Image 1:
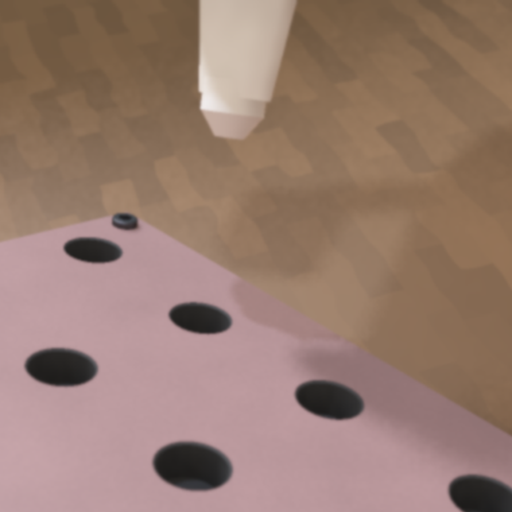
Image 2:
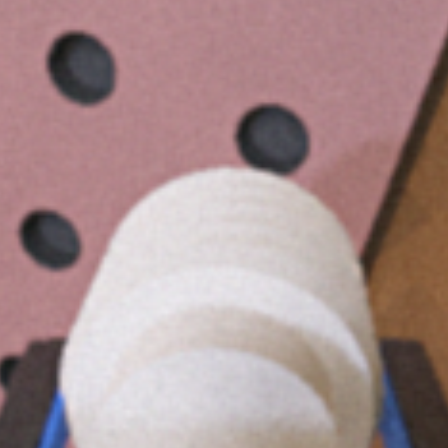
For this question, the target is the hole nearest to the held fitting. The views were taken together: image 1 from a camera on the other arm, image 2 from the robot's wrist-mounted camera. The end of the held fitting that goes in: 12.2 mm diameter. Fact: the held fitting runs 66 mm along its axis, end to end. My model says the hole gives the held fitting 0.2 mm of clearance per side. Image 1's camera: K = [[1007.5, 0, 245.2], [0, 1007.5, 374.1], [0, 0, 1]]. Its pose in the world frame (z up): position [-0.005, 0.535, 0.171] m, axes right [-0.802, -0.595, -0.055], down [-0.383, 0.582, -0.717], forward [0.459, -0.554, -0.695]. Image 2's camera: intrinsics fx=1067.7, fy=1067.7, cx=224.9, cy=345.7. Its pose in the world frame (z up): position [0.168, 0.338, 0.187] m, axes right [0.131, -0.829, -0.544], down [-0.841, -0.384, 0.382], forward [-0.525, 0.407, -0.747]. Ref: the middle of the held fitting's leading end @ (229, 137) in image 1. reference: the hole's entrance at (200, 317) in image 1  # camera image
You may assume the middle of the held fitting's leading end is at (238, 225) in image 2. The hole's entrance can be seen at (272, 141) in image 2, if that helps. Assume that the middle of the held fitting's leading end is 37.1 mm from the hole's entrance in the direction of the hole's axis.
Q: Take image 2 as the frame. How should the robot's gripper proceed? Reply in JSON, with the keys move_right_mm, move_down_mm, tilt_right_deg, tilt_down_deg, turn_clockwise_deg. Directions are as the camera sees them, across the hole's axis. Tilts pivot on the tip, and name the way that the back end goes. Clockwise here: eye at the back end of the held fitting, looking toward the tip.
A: {"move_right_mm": -4.9, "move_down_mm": 2.1, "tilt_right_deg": -14, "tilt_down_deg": 8, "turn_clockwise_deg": 0}
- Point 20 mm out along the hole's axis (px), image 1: (213, 229)
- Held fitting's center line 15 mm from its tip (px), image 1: (239, 56)
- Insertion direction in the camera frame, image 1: [-0.15, 0.84, 0.53]
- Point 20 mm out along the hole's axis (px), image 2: (239, 187)
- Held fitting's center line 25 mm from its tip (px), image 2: (232, 288)
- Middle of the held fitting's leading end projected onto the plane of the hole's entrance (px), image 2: (300, 132)
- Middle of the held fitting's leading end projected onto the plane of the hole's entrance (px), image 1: (204, 306)
